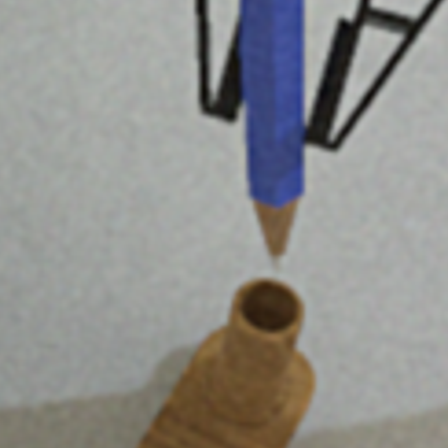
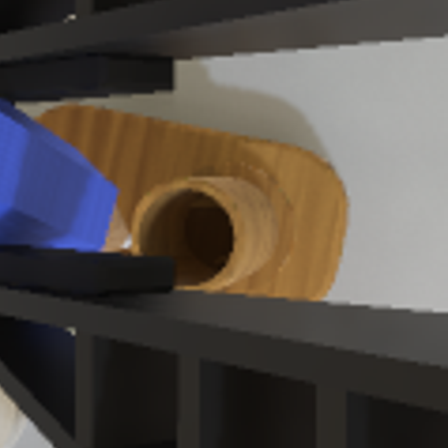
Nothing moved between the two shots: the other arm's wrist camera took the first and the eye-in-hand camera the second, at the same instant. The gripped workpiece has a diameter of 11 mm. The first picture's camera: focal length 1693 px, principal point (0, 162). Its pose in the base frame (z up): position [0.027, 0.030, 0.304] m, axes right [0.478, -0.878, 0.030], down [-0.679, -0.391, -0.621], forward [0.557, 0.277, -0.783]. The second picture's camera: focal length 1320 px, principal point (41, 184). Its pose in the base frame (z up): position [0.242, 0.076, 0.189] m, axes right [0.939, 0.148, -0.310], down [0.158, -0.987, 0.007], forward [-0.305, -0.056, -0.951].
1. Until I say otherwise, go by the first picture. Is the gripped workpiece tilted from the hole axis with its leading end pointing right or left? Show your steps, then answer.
Leading end at (277, 270)
50 mm back along its center line: (272, 76)
If it were straight, that would be at (327, 88)
The difference has a component of 55.7 px left
At about 6.36 px/mm, that's 55.7 / 6.36 = 8.8 mm
Its rear end leans asin(8.8 / 50) = 10° that way, so its leading end points right
Answer: Right

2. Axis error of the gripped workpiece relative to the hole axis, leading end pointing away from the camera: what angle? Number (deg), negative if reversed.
0

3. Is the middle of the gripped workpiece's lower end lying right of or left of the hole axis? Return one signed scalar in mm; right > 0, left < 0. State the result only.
-0.3

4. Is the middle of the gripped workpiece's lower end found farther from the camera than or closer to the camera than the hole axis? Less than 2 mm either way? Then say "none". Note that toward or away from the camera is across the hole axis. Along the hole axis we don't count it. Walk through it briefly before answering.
The first picture: leading end at (277, 270), hole at (268, 307)
The second picture: leading end at (126, 242), hole at (185, 237)
Let g be the gap along the axis, d the offset away from the first picture's camera, and s the offset to the right in the first picture
s ≈ -0.3 mm
In the first picture it looks 6.7 mm out along the axis: 0.58 g + 0.82 d = 6.7
In the second picture it looks 6.2 mm out along the axis: 0.21 g - 0.96 d + 0.2 s = 6.2
Solving: g = 15.9 mm, d = -3.1 mm
Answer: Closer
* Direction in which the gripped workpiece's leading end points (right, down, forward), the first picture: [0.14, 0.66, 0.74]
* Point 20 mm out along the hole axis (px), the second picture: (145, 246)
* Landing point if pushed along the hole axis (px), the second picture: (160, 235)
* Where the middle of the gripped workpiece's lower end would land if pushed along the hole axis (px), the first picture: (263, 319)
